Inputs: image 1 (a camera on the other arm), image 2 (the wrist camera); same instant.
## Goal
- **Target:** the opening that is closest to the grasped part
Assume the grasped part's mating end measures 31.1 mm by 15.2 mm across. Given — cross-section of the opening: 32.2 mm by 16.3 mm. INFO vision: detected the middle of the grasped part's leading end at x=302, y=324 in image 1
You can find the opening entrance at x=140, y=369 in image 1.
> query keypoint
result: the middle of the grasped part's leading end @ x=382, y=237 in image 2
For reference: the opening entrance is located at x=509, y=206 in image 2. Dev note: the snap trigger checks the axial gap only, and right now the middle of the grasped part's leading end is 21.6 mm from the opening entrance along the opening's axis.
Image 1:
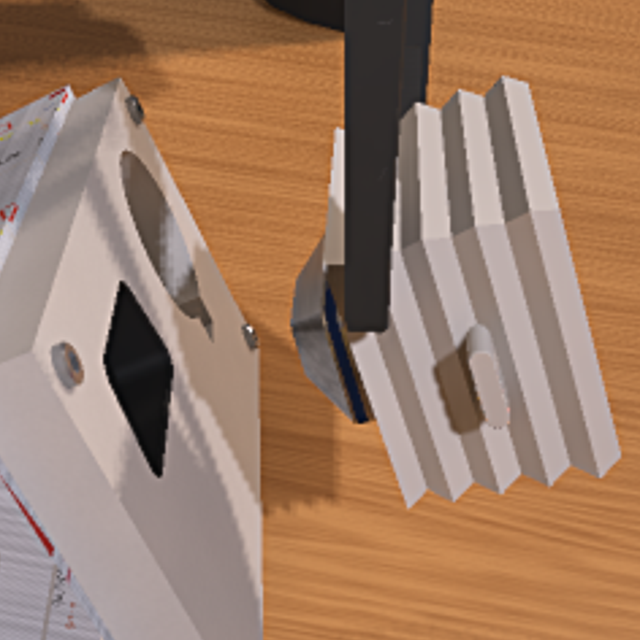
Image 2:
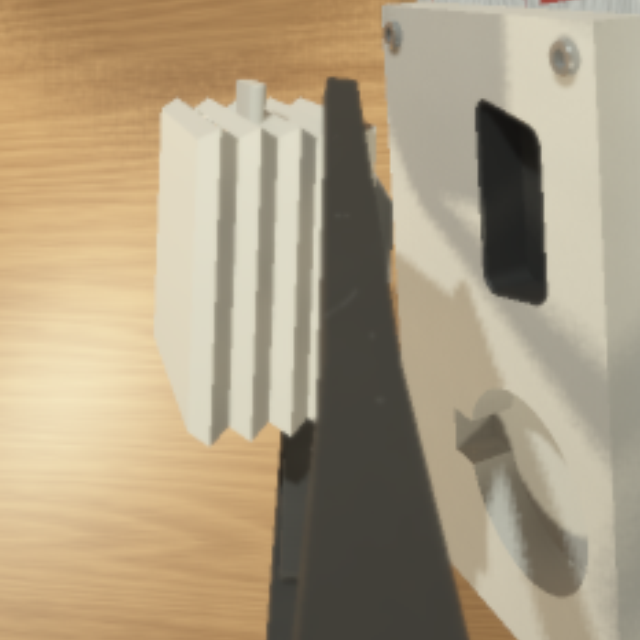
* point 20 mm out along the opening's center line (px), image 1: x=280, y=314
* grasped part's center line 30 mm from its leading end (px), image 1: x=548, y=265
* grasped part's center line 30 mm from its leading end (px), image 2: x=190, y=248
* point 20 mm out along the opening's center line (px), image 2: x=401, y=229
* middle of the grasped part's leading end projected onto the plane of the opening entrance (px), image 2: x=497, y=213
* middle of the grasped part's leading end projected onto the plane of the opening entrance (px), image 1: x=152, y=381
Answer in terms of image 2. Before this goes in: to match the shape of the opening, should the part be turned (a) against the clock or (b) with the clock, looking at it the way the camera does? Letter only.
b
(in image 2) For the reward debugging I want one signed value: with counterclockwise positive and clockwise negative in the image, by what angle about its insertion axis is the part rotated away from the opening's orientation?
2°
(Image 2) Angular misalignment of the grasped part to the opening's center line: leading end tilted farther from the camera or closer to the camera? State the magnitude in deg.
closer, 3 deg
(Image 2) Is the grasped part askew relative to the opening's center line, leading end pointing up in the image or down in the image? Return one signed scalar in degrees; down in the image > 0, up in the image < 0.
8
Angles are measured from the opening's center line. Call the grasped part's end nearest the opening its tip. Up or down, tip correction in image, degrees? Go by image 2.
Up 8°
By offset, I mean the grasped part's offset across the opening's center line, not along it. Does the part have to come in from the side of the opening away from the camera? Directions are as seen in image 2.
Yes
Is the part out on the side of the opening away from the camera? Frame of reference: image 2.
Yes
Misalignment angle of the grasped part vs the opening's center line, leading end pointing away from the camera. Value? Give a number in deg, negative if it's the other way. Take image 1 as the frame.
3
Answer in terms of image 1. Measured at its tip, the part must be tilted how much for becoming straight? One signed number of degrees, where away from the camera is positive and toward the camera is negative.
-3°
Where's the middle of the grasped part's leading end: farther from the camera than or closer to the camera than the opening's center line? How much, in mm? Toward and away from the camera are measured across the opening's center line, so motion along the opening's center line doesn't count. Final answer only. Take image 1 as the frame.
farther, 3.3 mm
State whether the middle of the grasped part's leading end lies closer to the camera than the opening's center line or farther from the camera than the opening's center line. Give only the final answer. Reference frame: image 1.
farther
